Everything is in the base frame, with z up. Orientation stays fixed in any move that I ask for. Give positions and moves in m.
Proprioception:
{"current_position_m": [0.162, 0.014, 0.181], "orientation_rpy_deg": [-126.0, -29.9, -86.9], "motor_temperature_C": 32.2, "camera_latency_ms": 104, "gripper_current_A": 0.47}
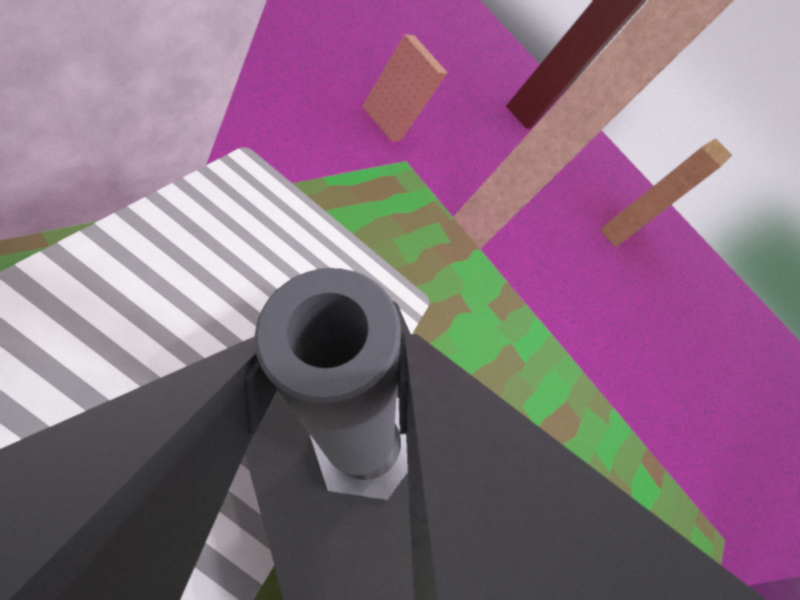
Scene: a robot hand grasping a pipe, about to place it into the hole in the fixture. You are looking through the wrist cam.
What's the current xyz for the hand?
[0.162, 0.014, 0.181]
